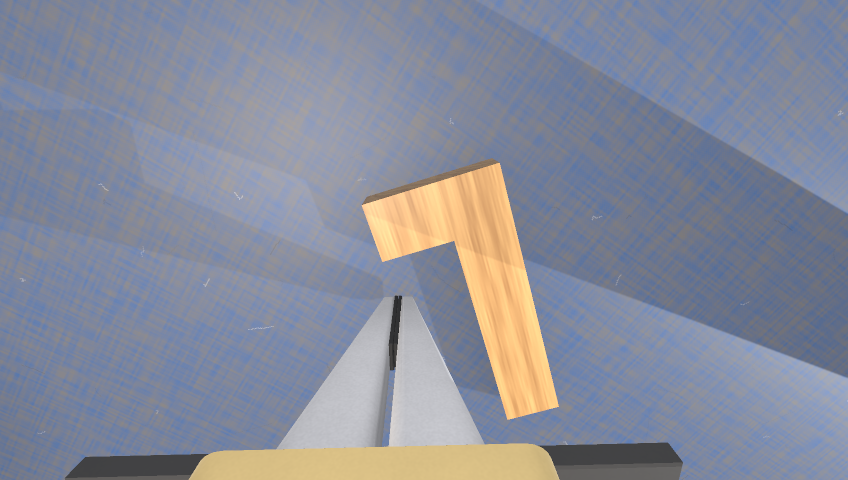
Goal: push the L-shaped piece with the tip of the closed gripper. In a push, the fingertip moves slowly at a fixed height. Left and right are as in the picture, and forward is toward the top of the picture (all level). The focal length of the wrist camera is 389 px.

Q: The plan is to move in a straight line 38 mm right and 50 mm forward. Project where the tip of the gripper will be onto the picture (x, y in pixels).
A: [493, 188]

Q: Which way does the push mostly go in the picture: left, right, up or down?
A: up

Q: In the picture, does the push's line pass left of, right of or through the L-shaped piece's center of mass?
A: Left of it

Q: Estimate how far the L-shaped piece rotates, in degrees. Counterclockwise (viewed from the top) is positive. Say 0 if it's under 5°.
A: -27
